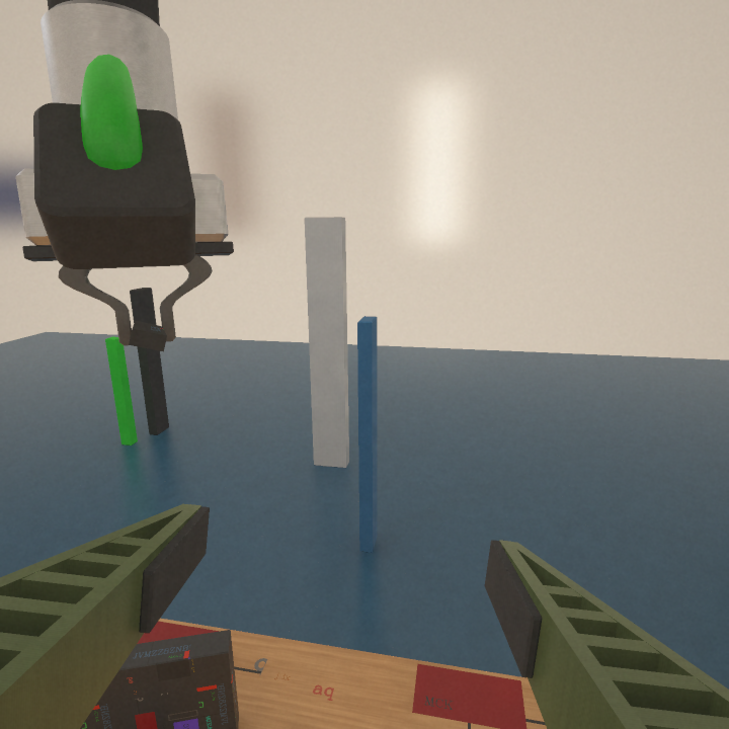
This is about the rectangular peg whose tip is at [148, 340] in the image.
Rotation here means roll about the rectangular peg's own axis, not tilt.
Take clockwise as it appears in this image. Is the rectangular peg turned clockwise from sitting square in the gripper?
yes
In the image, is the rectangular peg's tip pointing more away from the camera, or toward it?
toward
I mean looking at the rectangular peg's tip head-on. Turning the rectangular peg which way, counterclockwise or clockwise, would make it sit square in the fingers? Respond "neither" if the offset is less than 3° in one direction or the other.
counterclockwise
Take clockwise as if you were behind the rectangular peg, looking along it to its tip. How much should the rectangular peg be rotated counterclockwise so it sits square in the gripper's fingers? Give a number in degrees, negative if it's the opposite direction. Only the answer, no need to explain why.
-18
